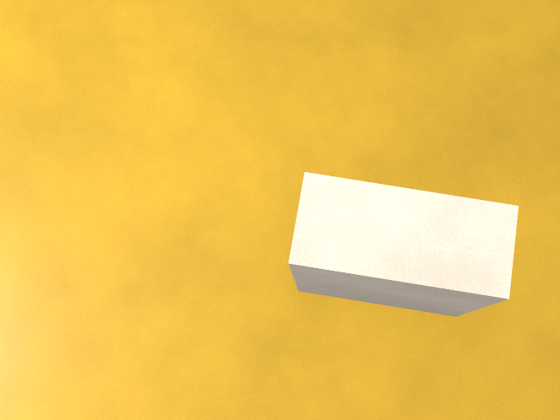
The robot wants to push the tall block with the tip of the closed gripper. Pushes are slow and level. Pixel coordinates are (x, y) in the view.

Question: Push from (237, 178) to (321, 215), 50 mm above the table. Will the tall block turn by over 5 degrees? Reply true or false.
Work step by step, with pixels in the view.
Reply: In the view, it goes mostly right.
The center of mass is at (391, 255). Projected to the push's height, it's at (394, 250).
The push's line passes through the center of mass.
Pushing right, through the center of mass, slides it with almost no turn.
Answer: false
